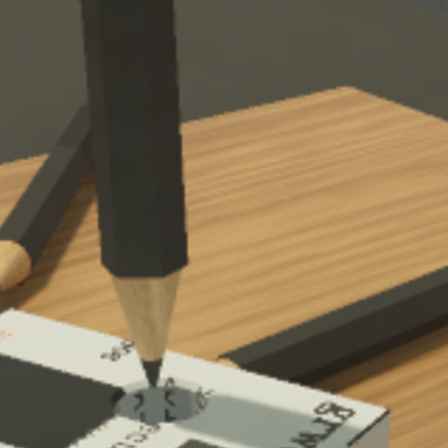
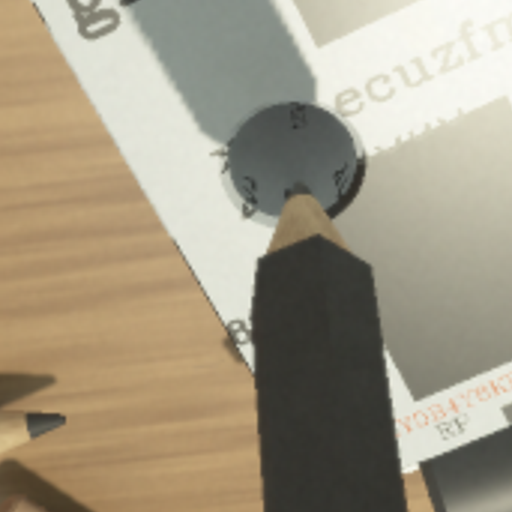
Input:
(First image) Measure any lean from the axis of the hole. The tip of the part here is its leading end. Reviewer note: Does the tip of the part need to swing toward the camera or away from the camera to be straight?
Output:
The tip needs to swing 2° away from the camera.
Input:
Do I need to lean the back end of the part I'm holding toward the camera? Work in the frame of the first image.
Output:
Yes.
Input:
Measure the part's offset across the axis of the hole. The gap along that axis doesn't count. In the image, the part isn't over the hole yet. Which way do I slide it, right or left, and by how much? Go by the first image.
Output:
Right, 1 mm
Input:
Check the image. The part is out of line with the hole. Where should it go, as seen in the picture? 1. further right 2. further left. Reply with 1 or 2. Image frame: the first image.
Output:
1
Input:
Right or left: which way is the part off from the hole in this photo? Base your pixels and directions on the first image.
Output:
It's off to the left.
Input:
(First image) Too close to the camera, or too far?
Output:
Too far.
